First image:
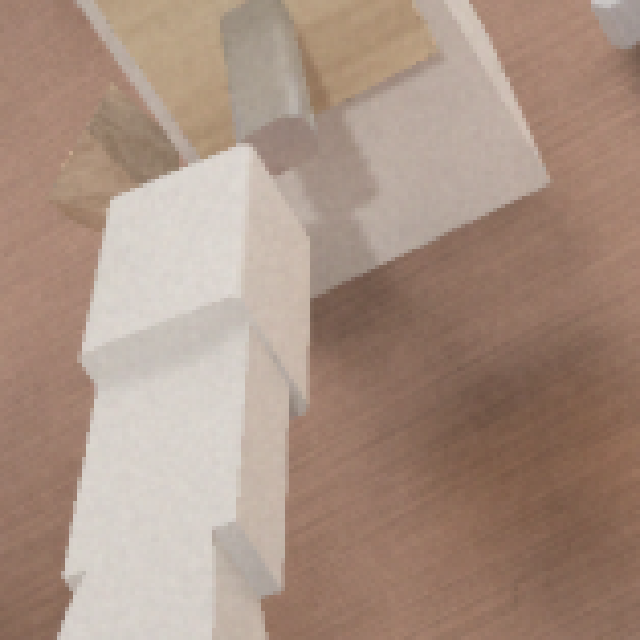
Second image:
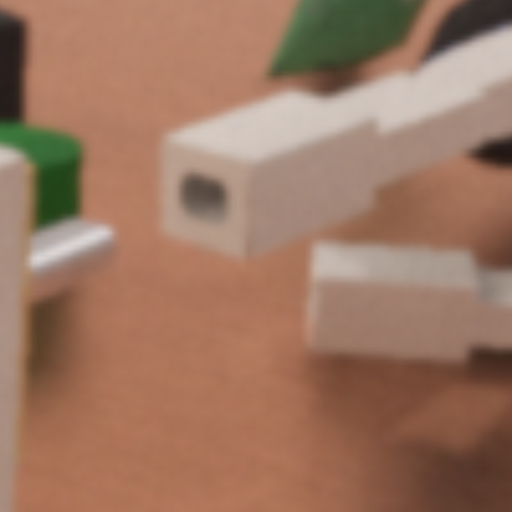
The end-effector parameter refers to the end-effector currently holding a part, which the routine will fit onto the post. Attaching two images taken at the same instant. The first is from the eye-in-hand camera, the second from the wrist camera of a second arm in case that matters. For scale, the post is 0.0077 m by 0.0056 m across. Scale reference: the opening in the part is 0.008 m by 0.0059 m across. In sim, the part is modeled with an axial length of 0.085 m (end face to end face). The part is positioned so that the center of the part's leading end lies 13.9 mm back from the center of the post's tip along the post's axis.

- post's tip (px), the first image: [278, 147]
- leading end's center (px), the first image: [209, 222]
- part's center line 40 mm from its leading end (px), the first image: [178, 523]
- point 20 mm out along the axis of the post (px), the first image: [298, 260]
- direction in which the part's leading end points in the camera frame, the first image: [0.16, -0.47, 0.87]
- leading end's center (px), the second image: [203, 198]
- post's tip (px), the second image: [89, 245]
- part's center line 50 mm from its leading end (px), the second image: [458, 102]
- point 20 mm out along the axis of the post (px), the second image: [189, 204]
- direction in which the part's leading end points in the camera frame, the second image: [-0.77, 0.36, -0.52]
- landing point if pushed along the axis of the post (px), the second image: [133, 227]
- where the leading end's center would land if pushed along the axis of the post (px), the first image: [202, 147]
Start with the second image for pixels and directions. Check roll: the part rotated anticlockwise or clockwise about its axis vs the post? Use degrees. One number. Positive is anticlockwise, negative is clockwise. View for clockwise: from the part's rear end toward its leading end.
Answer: -2
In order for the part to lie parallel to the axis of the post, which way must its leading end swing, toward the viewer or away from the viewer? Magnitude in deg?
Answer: toward, 6°
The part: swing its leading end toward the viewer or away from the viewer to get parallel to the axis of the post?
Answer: toward
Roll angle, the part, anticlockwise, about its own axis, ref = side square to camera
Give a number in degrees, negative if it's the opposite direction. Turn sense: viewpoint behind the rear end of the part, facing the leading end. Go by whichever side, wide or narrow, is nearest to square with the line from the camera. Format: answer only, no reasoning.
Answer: 29
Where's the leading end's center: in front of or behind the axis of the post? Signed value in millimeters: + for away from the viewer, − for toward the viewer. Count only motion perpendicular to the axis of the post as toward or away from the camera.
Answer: -7.5
